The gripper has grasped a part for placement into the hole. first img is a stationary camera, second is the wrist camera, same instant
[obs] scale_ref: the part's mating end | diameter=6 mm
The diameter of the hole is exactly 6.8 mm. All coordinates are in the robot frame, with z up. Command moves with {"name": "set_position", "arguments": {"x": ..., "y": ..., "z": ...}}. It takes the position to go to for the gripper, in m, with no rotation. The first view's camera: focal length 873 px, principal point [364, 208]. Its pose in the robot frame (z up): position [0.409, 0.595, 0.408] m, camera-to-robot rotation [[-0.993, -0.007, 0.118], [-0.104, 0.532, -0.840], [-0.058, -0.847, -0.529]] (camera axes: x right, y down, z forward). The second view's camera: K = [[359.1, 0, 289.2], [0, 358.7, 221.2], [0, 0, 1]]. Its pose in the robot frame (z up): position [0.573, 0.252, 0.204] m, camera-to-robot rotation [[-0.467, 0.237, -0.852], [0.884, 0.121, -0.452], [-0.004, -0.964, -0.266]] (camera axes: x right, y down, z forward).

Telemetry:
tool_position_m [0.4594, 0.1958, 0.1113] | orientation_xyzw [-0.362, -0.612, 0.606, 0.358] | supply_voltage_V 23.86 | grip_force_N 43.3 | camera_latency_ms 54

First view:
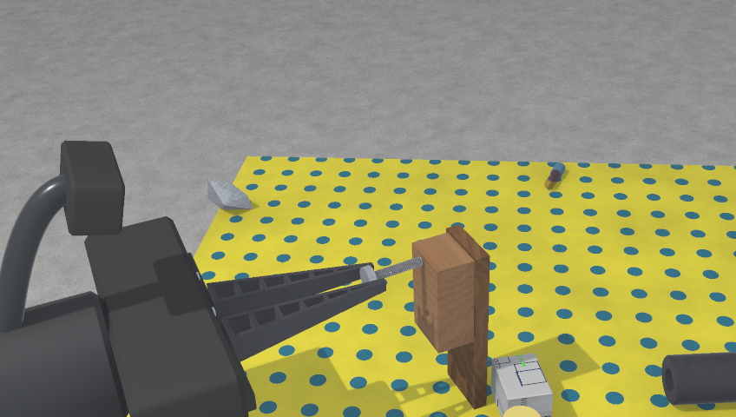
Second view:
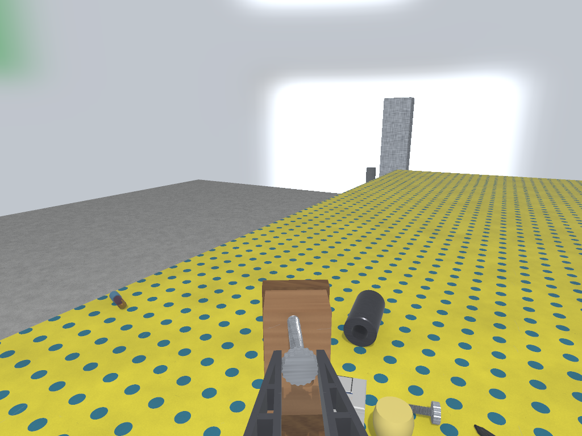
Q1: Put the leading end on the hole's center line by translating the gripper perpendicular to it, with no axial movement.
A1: {"name": "set_position", "arguments": {"x": 0.4560, "y": 0.2019, "z": 0.0762}}

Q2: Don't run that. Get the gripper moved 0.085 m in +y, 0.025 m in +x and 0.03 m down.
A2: {"name": "set_position", "arguments": {"x": 0.4844, "y": 0.2808, "z": 0.0813}}
